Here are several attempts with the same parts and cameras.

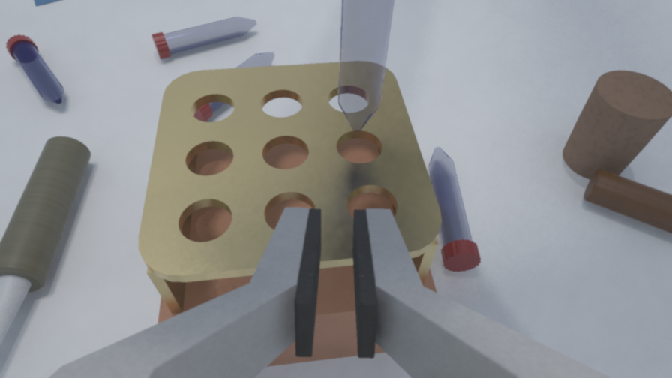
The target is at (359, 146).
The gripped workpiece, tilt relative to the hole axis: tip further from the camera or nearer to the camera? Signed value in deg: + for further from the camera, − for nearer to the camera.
+2

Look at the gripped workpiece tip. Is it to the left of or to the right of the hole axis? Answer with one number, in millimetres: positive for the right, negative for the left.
-1

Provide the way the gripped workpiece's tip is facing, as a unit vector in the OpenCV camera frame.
[-0.02, 0.59, 0.80]

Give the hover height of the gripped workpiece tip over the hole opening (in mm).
5

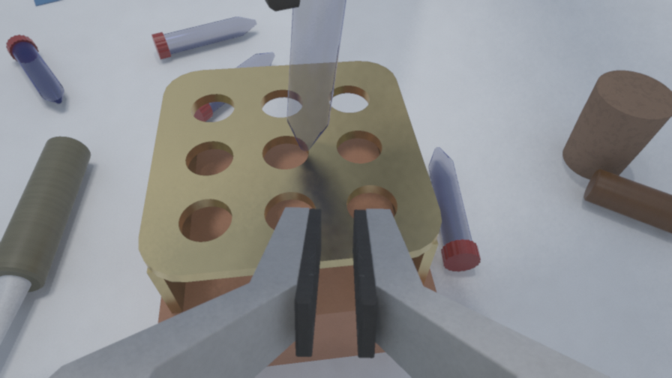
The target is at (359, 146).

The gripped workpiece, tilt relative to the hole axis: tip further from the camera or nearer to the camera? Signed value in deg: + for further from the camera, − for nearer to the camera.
-3

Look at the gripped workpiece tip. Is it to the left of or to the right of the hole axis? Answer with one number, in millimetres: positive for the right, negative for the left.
-15

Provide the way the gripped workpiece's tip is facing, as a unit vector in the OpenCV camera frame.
[-0.12, 0.66, 0.74]

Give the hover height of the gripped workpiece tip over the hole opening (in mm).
2

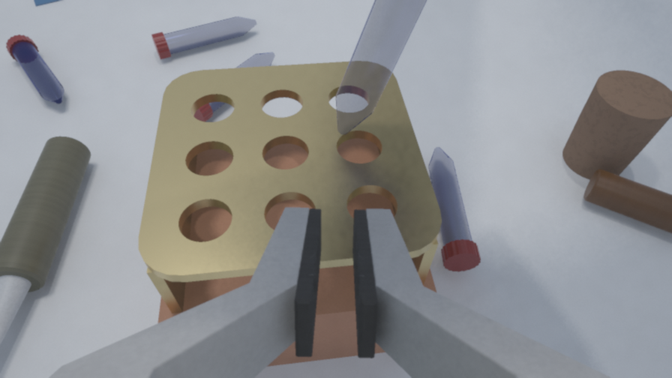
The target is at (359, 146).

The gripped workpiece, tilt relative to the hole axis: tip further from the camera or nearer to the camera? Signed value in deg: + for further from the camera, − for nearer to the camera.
-9

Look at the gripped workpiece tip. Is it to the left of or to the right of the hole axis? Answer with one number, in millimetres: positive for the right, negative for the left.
-5

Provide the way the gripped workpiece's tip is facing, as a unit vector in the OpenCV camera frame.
[-0.33, 0.69, 0.64]

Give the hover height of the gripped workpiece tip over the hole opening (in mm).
2

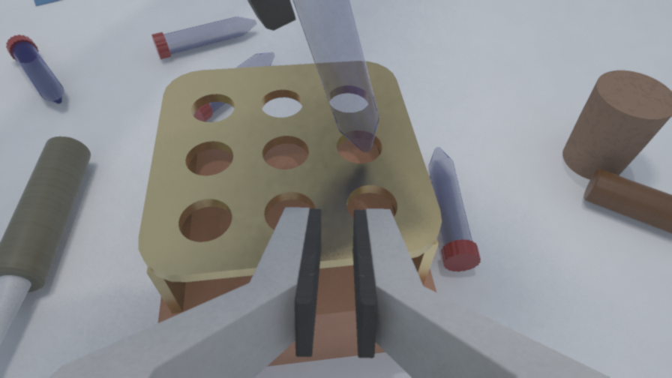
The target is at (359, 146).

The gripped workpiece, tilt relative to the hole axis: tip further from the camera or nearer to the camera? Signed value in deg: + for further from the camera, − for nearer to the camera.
-1

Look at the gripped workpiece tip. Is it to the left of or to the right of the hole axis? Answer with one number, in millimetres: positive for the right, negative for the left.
+2

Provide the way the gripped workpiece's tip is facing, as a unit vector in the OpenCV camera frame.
[0.26, 0.64, 0.72]

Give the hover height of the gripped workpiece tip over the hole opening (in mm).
4

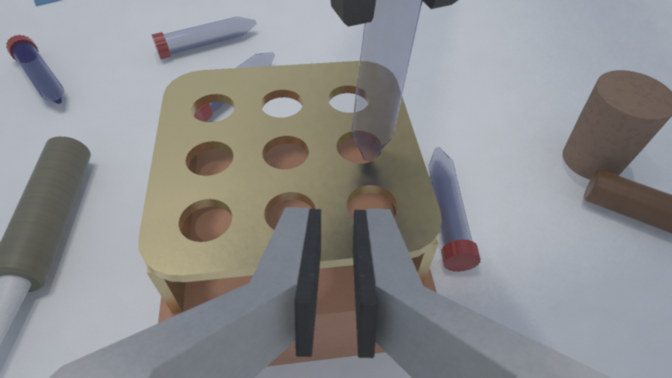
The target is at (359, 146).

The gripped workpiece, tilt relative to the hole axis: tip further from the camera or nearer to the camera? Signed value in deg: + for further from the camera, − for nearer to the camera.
-2

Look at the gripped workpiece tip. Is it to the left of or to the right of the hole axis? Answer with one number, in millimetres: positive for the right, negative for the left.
+3

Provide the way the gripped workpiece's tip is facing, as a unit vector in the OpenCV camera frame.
[-0.07, 0.66, 0.75]

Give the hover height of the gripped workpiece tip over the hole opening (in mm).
1

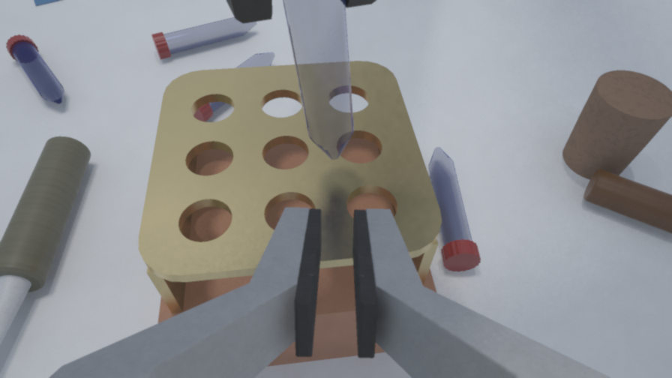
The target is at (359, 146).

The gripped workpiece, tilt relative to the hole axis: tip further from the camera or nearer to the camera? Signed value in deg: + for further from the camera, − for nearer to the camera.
+4

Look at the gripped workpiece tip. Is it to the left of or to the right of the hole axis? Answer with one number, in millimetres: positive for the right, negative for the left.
-7

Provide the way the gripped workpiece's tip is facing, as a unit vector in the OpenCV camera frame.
[0.08, 0.57, 0.82]

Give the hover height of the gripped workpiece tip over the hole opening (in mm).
7
